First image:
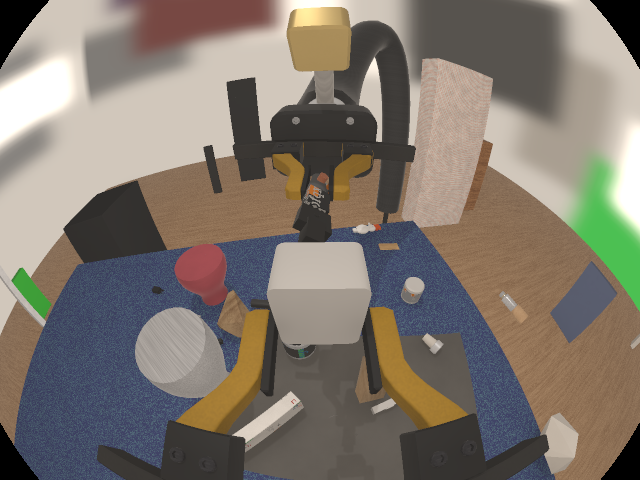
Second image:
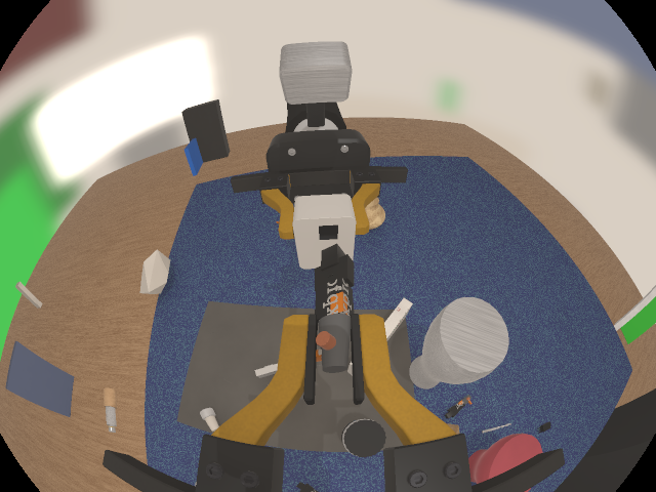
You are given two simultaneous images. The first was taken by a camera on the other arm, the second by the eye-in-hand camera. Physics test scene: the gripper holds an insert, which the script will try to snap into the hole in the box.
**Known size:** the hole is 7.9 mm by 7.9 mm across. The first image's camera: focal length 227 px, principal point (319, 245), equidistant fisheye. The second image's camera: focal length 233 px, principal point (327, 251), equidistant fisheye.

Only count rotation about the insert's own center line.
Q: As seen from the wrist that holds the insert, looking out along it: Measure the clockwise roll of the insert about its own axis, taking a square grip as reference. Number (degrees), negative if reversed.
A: -31

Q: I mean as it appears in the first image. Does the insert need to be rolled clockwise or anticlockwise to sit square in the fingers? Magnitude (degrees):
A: anticlockwise, 31 degrees
